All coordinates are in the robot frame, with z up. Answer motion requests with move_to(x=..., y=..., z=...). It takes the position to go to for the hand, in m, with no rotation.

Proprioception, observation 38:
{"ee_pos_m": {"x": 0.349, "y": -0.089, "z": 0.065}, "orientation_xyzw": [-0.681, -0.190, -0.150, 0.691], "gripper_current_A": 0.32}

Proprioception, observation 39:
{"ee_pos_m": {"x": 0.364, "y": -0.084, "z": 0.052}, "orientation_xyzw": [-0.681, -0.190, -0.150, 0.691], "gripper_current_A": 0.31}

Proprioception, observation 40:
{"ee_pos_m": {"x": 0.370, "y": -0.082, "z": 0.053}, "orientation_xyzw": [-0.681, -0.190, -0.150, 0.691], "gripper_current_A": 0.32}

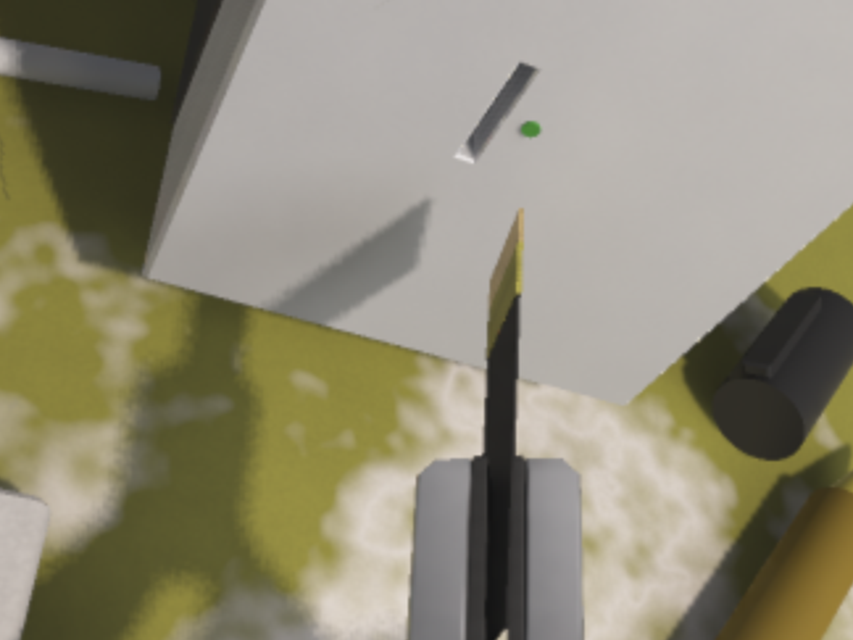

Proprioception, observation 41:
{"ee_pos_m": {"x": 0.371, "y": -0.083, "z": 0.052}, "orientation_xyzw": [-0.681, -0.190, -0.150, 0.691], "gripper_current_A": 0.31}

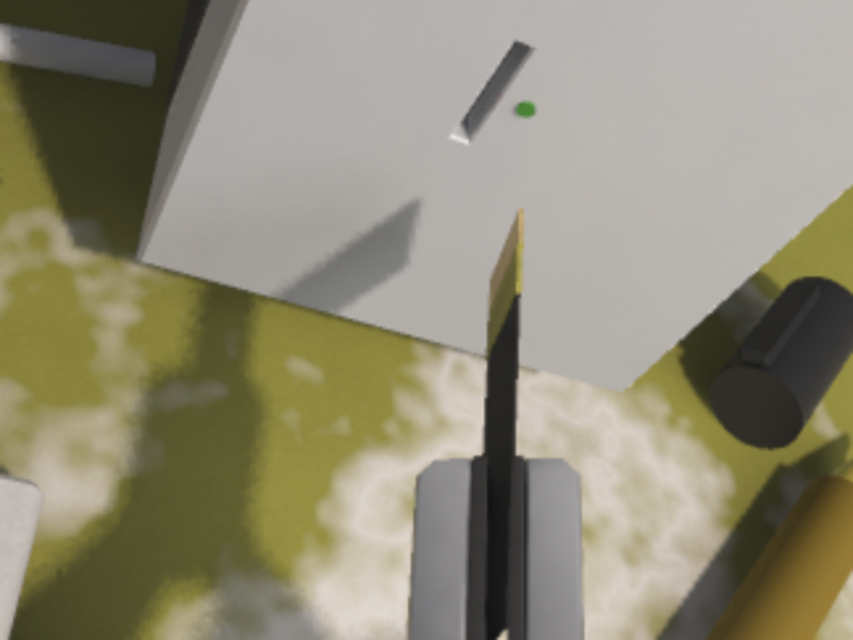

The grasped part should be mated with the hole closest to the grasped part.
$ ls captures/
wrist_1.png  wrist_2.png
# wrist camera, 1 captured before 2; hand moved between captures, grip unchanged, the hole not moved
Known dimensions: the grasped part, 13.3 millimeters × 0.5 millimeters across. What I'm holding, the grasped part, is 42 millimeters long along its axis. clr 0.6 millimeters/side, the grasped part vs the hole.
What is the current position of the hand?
{"x": 0.371, "y": -0.083, "z": 0.052}
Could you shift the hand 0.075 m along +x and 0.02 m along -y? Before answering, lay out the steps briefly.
Now at {"x": 0.371, "y": -0.083, "z": 0.052}
Move by {"x": 0.075, "y": -0.020, "z": 0.000}
x: 0.371 + 0.075 = 0.446
y: -0.083 - 0.020 = -0.103
z: 0.052 + 0.000 = 0.052
Answer: move_to(x=0.446, y=-0.103, z=0.052)
